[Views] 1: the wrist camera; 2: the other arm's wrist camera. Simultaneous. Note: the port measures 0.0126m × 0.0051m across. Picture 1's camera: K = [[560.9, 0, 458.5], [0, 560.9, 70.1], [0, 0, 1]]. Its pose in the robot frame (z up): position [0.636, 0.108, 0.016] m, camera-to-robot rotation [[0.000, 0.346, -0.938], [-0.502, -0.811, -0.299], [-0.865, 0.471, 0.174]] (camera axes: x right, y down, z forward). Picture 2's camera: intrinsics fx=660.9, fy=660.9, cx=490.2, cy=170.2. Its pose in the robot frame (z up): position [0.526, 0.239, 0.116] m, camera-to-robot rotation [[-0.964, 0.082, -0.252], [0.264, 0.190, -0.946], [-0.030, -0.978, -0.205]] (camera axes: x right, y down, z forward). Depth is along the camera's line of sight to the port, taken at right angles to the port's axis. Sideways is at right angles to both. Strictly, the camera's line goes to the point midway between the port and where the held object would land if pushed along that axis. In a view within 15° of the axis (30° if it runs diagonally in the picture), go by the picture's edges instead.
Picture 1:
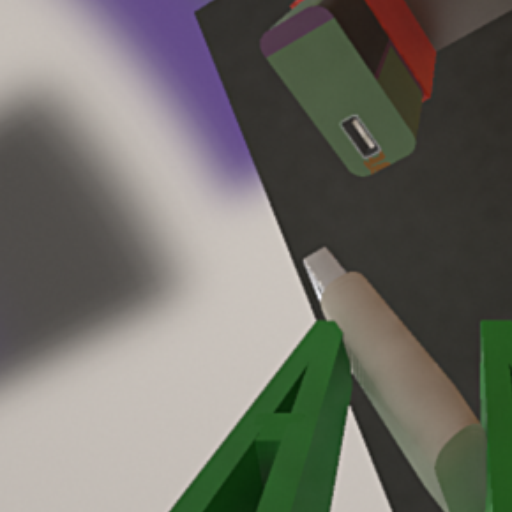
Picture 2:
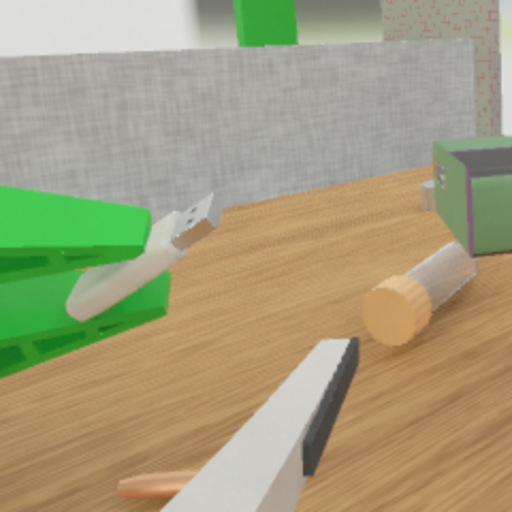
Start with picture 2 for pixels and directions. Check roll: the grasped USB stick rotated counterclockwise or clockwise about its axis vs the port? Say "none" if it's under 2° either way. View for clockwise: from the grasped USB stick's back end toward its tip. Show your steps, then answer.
Across its tip, its midline runs from [209, 204] to [221, 215]
Matched to the port, that would run from [210, 202] to [221, 216]
So it's rolled about 17° clockwise
Answer: Clockwise
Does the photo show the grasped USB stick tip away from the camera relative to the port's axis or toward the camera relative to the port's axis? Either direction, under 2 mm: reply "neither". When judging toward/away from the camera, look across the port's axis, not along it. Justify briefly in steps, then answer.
Picture 2: tip at [215, 209], port at [440, 175]
Picture 1: tip at [324, 277], port at [360, 136]
Let g be the gap along the axis, d the offset away from picture 2's camera, and s the offset downward in picture 2
s ≈ 3.9 mm
In picture 2 it looks 59.1 mm out along the axis: 0.98 g + 0.18 d = 59.1
In picture 1 it looks 2.4 mm across the axis (right is positive): 0.9 d + 0.44 s = 2.4
Solving: g = 60.2 mm, d = 0.8 mm
Answer: neither
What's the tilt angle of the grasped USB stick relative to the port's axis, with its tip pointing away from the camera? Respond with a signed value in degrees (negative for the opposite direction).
-23
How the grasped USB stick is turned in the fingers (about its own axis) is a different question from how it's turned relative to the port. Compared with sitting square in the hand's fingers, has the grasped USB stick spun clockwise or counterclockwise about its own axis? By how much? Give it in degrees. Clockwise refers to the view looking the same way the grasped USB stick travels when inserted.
Counterclockwise, 14°
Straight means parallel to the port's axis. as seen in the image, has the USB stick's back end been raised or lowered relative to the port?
it's been lowered.
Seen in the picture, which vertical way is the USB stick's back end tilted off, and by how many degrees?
Down, 27°
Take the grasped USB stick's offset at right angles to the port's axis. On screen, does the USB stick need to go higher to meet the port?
Yes
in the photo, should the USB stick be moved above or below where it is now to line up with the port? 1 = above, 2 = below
1
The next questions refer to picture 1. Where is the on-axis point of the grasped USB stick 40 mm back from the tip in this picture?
[444, 443]
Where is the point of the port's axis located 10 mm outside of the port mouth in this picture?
[354, 153]
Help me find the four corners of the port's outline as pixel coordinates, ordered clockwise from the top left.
[340, 123], [355, 115], [379, 149], [365, 157]
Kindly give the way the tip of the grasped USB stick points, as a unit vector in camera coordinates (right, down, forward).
[-0.57, -0.23, 0.79]
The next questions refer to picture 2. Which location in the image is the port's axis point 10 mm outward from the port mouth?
[405, 178]
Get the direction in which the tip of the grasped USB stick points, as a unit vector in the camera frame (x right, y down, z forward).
[0.84, -0.53, -0.12]
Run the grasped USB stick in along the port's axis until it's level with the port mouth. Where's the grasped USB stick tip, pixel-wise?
[441, 189]
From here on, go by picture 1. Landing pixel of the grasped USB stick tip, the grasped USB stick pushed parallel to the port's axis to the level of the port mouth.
[372, 130]
